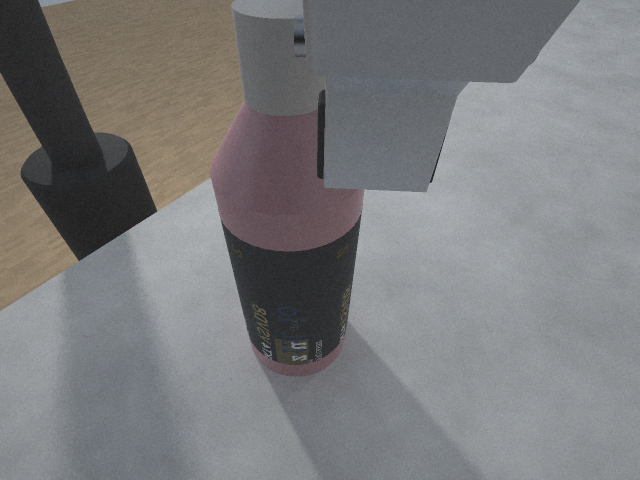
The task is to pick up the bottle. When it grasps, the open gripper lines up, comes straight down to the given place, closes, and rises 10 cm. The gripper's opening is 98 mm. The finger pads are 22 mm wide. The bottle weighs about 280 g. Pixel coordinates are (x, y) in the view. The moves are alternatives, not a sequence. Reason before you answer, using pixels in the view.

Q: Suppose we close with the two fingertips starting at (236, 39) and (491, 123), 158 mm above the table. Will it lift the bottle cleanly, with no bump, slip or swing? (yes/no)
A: Way in: clear.
The fingers overlap it by 19 mm from their tips.
Width at the pads: 28 mm
Once gripped, the pads press on it head-on.
Weight: about 280 g
Center of mass: (293, 251), 8 mm horizontally from the middle of where it's gripped
The pads can hold that.
Answer: yes

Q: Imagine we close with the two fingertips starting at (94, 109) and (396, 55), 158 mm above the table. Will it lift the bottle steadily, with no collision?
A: Way in: clear.
The fingers overlap it by 19 mm from their tips.
Width at the pads: 28 mm
Once gripped, the pads press on it head-on.
Weight: about 280 g
Center of mass: (293, 251), 2 mm horizontally from the middle of where it's gripped
The pads can hold that.
Answer: Yes

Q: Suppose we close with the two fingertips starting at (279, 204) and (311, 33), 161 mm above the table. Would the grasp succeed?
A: Way in: clear.
The fingers overlap it by 16 mm from their tips.
Width at the pads: 30 mm
Once gripped, the pads press on it head-on.
Weight: about 280 g
Center of mass: (293, 251), 6 mm horizontally from the middle of where it's gripped
The pads can hold that.
Answer: Yes

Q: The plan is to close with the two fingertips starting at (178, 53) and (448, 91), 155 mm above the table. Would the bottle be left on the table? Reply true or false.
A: Way in: clear.
The fingers overlap it by 22 mm from their tips.
Width at the pads: 27 mm
Once gripped, the pads press on it head-on.
Weight: about 280 g
Center of mass: (293, 251), 8 mm horizontally from the middle of where it's gripped
The pads can hold that.
Answer: false

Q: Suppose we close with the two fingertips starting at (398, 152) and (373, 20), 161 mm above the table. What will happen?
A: Way in: clear.
Between the pads: nothing. They close 6 mm to the side of it.
Answer: The fingers miss it, and close on air.
